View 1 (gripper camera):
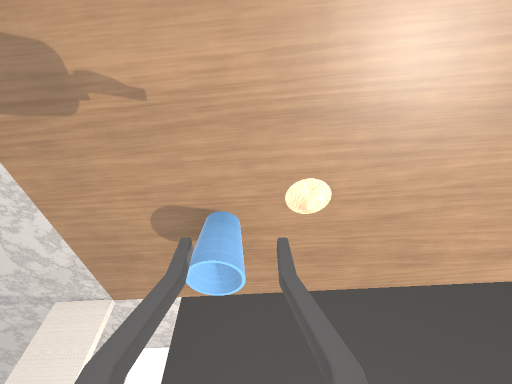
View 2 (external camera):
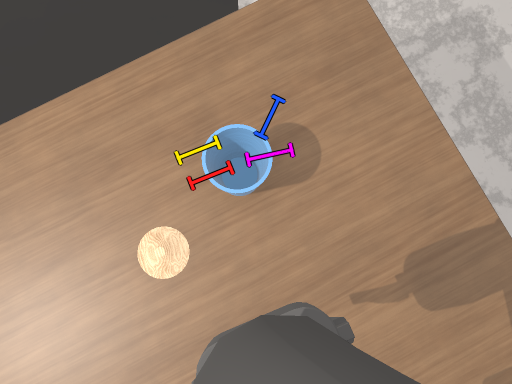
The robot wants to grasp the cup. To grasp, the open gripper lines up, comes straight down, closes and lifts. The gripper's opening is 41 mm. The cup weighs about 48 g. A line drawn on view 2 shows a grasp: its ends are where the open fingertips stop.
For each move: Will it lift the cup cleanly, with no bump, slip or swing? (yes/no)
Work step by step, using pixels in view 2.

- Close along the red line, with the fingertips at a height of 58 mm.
Open fingertips: (191, 183) and (230, 167)
Way in: clear.
The fingers overlap it by 25 mm from their tips.
Width at the pads: 6 mm
Once gripped, the pads press on it about 5° from head-on.
Weight: about 48 g
Center of mass: (238, 167), 29 mm horizontally from the middle of where it's gripped
The pads can hold that.
Answer: yes
